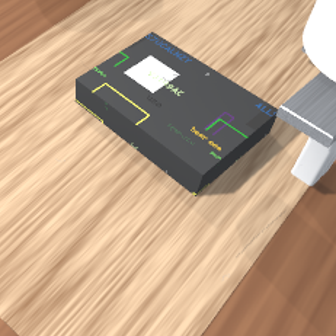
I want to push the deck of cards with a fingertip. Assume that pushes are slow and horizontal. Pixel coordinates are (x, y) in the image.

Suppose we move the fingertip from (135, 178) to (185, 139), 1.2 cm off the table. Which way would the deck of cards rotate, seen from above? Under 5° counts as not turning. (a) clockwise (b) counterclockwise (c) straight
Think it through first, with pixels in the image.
In the image, it goes mostly right.
The center of mass is at (171, 105).
The push's line passes below the center of mass.
Pushing right, below the center of mass, turns it counterclockwise.
Answer: b
